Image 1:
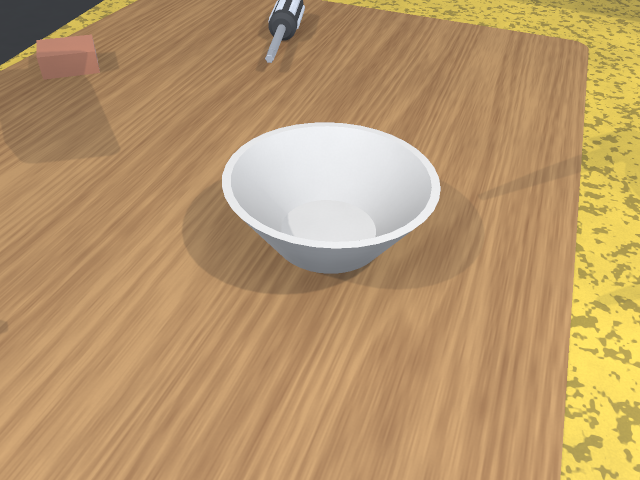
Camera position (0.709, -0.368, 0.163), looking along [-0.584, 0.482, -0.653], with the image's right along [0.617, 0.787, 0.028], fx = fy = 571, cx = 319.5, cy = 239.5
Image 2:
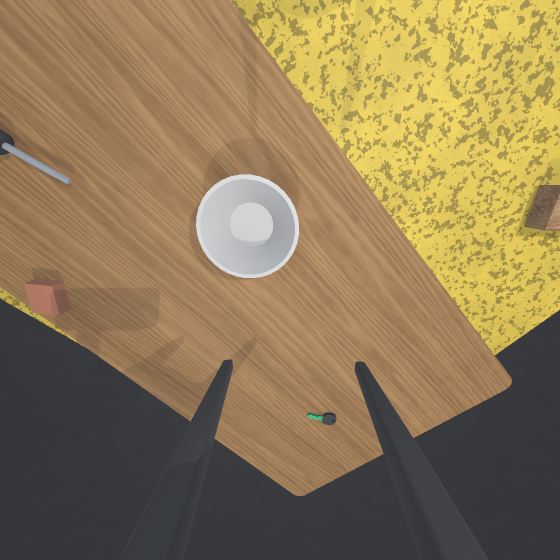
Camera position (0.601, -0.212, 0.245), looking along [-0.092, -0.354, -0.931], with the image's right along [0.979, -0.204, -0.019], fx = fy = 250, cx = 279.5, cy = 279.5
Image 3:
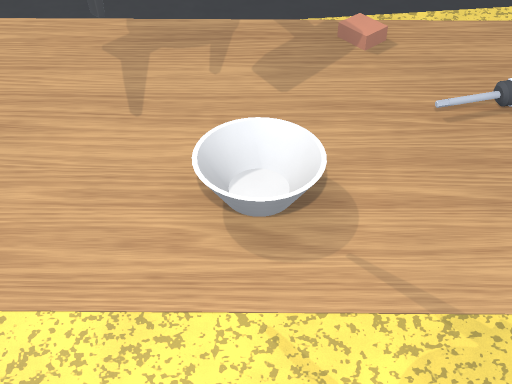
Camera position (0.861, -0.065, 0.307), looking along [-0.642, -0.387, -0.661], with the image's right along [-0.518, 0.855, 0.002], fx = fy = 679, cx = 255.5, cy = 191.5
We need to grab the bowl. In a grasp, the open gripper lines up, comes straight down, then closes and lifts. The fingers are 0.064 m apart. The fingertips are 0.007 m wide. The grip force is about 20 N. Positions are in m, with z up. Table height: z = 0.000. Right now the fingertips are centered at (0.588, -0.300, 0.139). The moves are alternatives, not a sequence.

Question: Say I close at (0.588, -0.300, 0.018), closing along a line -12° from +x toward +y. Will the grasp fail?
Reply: Yes.

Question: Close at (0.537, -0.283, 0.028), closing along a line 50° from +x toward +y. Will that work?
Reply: No

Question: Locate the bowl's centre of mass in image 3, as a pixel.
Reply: (259, 176)

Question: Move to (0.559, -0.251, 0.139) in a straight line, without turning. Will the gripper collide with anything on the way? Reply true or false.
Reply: false
